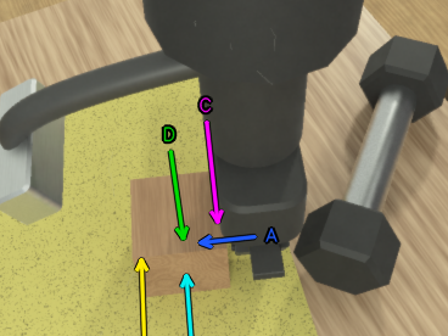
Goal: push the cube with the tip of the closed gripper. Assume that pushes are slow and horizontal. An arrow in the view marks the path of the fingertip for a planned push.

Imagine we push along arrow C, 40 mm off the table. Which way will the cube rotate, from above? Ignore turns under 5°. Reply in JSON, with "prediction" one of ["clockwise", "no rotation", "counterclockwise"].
{"prediction": "clockwise"}
